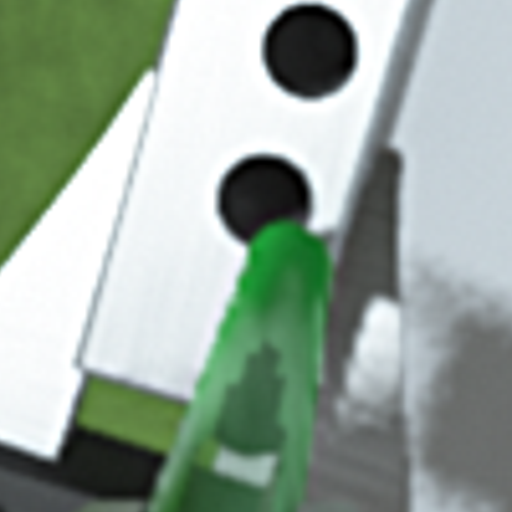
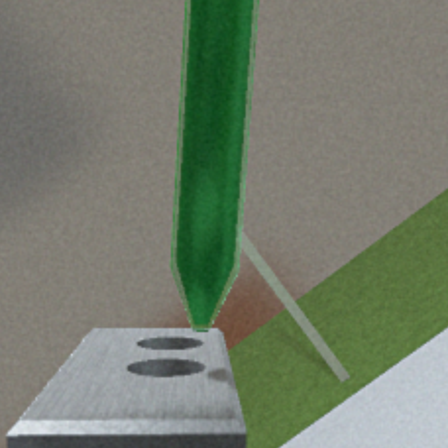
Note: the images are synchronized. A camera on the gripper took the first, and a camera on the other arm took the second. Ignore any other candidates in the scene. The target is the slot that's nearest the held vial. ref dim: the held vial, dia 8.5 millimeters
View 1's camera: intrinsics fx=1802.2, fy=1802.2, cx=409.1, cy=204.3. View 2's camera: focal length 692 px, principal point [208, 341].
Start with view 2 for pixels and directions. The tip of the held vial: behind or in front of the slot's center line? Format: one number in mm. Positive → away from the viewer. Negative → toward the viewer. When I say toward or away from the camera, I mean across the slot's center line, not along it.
-3.0

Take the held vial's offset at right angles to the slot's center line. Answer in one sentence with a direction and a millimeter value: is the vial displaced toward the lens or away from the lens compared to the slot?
It is displaced 3.0 mm toward the lens.

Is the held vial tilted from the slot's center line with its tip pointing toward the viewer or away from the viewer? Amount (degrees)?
Toward, 1°

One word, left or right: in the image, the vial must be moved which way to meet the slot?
left

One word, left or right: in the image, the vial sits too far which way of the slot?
right

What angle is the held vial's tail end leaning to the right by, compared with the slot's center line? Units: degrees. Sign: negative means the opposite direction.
4
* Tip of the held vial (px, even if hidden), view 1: [292, 251]
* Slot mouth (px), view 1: [264, 201]
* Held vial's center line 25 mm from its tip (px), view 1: [278, 307]
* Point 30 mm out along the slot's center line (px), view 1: [218, 259]
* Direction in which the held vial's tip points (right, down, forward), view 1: [-0.02, -0.17, 0.99]
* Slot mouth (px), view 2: [166, 367]
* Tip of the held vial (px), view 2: [200, 330]
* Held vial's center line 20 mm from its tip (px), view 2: [211, 166]
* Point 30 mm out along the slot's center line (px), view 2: [163, 128]
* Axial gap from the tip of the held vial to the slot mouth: 5.4 mm
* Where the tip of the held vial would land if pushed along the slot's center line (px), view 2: [200, 372]
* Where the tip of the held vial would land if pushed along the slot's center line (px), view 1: [298, 241]
